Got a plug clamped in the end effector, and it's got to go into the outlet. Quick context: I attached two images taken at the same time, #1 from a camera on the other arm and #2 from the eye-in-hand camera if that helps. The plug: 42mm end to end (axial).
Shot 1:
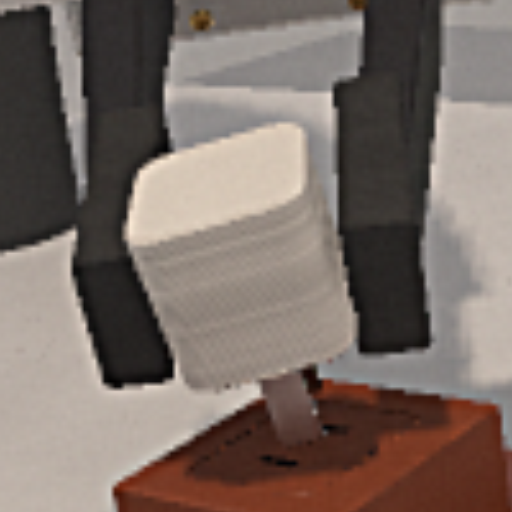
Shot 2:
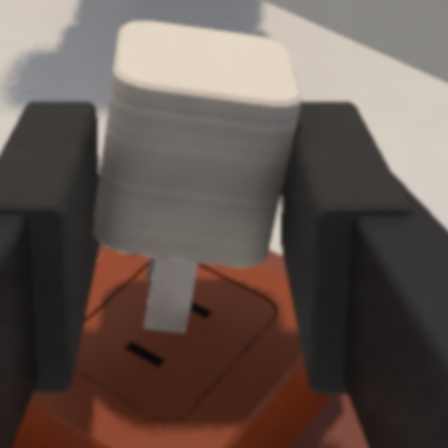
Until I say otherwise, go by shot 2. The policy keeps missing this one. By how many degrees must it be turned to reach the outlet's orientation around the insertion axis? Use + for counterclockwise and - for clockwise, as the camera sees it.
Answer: -36°
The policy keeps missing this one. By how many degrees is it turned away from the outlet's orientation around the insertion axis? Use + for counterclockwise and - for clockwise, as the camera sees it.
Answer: 36°
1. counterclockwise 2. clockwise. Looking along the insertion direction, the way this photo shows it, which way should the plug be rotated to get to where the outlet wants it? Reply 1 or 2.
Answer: 2
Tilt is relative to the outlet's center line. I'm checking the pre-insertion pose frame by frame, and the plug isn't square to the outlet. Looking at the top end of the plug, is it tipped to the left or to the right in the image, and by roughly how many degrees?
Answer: To the right, about 9°
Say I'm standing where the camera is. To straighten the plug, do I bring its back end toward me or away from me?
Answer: Toward
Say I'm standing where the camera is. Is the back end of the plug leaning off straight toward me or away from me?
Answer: Away
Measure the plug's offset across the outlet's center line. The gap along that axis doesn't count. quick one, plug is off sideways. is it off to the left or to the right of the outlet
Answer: to the left
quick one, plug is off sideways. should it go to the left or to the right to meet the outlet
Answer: to the right
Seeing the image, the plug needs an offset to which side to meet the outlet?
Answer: The right
